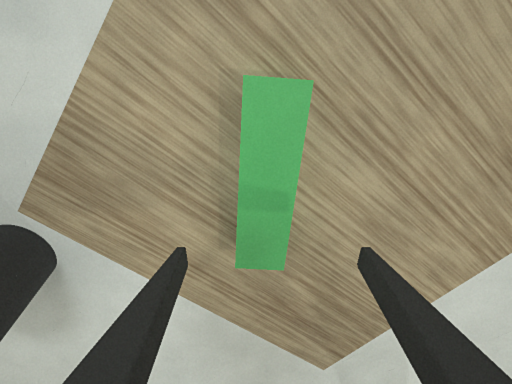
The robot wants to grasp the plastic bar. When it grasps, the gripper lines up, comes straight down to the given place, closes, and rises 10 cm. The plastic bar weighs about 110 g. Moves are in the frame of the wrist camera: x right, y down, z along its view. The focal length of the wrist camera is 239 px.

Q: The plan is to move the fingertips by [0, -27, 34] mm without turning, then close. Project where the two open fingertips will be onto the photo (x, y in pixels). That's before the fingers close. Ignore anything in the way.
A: [202, 199] and [336, 199]

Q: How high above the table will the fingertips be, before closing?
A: 29 mm

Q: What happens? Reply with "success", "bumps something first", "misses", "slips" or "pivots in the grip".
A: misses

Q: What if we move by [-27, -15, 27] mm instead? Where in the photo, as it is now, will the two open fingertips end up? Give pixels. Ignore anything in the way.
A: [155, 219] and [296, 219]

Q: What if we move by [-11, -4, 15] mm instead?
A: [174, 242] and [328, 242]
